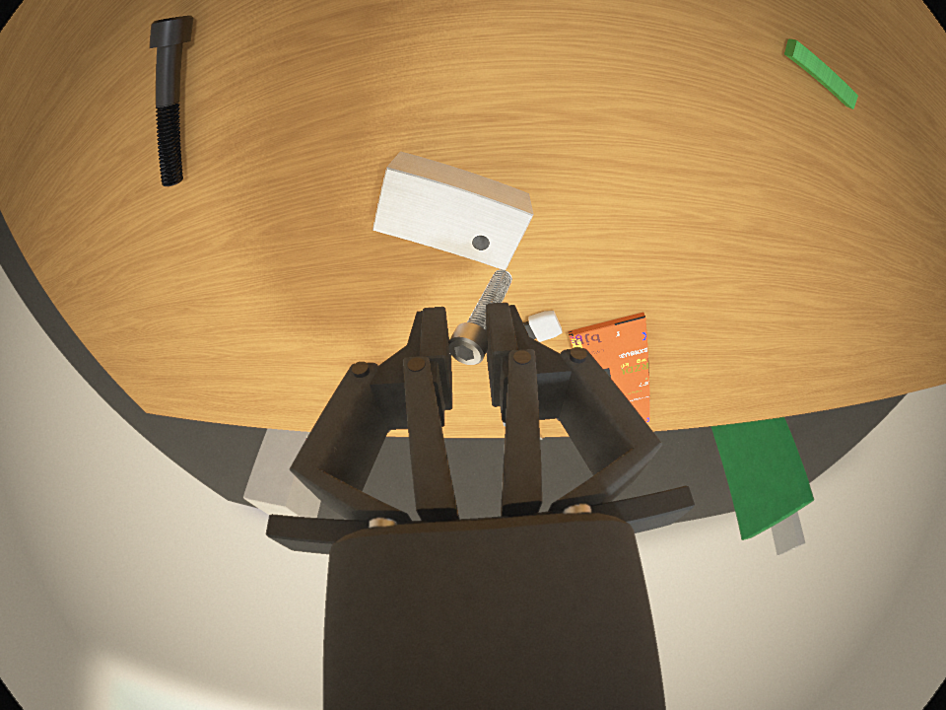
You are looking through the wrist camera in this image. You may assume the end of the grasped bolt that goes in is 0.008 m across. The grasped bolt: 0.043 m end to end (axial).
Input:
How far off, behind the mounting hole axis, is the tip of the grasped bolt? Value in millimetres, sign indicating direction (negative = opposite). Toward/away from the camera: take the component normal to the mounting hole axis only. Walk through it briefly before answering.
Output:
Leading end at (503, 277), mounting hole at (480, 242)
Gap along the axis ≈ 37.3 mm
Pushed straight in, it lands at (501, 233)
Its miss has a component of 10.4 px toward the viewer
Scale that way ≈ 1.78 px/mm
Offset = 10.4 / 1.78 = 5.8 mm
Final answer: -5.8
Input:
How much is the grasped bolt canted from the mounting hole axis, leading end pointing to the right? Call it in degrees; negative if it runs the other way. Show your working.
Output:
Leading end at (503, 277)
30 mm back along its center line: (477, 326)
If it were straight, that would be at (503, 329)
The difference has a component of 26.2 px to the left
At about 2.98 px/mm, that's 26.2 / 2.98 = 8.8 mm
Its tail end leans asin(8.8 / 30) = 17° that way, so its leading end points to the right
Final answer: +17
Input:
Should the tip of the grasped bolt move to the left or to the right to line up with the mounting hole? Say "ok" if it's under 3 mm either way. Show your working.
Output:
Leading end at (503, 277), mounting hole at (480, 242)
Gap along the axis ≈ 37.3 mm
Pushed straight in, it lands at (501, 233)
Its miss has a component of 20.8 px to the right
Scale that way ≈ 2.07 px/mm
Offset = 20.8 / 2.07 = 10.0 mm
Final answer: left
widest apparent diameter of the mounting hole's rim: 18 px
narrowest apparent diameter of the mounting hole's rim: 15 px
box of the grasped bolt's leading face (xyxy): [493, 269, 512, 285]
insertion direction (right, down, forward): [0.05, -0.74, 0.67]
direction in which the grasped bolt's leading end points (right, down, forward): [0.34, -0.71, 0.62]
